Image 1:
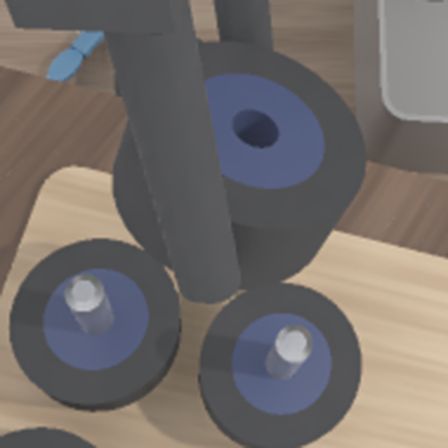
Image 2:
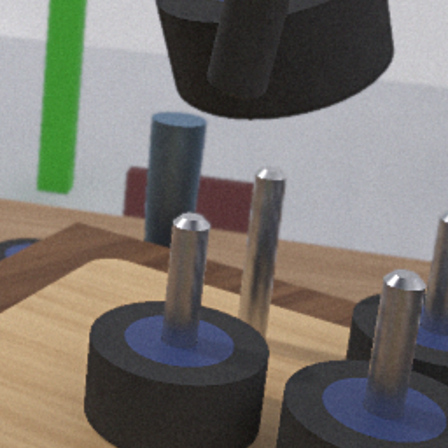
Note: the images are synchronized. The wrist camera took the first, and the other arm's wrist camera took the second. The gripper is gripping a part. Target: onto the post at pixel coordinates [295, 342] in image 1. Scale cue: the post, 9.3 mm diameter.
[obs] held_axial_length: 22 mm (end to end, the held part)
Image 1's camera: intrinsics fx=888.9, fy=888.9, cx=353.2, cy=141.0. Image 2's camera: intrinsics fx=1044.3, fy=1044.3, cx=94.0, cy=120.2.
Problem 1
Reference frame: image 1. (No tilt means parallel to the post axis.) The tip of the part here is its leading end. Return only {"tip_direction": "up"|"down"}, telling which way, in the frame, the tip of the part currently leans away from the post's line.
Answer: {"tip_direction": "down"}
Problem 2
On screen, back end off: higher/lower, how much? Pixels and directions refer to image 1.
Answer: Higher, 18°
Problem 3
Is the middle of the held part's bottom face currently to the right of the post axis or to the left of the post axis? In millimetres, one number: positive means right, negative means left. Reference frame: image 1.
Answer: -20.7
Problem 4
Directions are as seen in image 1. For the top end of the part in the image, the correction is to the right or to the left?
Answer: left
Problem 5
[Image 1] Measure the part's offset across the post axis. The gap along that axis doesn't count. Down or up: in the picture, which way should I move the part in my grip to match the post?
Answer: down
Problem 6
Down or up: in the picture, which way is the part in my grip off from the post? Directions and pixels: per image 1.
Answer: up
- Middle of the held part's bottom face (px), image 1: (223,194)
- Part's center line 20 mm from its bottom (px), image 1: (252,134)
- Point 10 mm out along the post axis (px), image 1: (300,335)
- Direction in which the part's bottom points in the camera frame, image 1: [-0.38, 0.62, 0.69]
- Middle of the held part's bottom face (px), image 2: (282,66)
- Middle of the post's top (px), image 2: (192,216)
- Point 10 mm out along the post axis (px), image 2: (196,178)
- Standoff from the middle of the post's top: 45.6 mm
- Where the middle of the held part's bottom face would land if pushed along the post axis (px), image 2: (257,264)
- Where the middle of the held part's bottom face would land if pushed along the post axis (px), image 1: (216,252)
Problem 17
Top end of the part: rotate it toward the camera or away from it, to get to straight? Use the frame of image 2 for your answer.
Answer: Away
